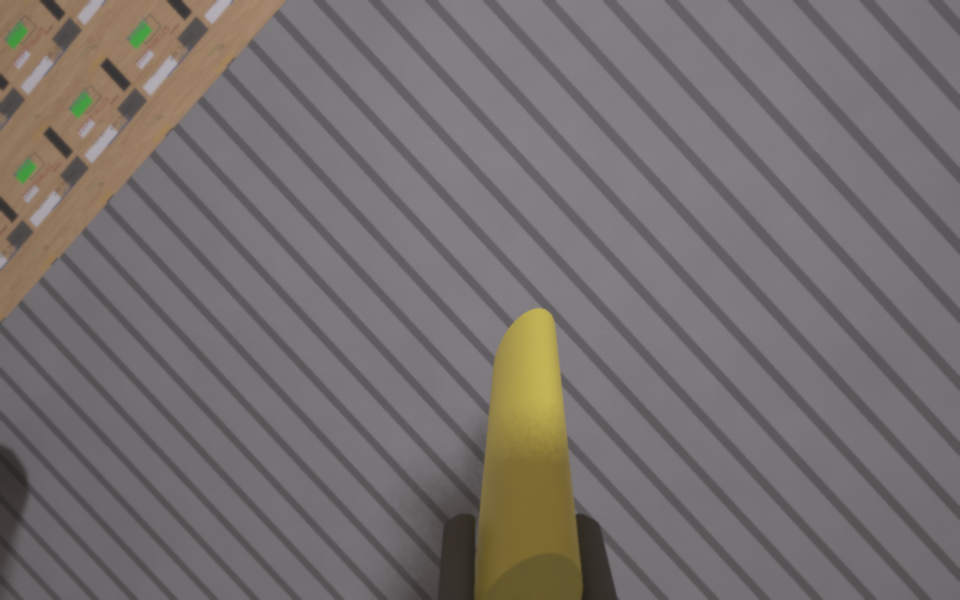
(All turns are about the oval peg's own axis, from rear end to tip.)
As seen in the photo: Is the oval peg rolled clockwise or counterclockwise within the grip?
clockwise

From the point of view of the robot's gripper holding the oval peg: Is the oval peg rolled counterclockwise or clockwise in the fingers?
clockwise

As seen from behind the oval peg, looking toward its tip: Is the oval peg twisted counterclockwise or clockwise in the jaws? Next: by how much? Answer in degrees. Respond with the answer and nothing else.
clockwise, 21 deg
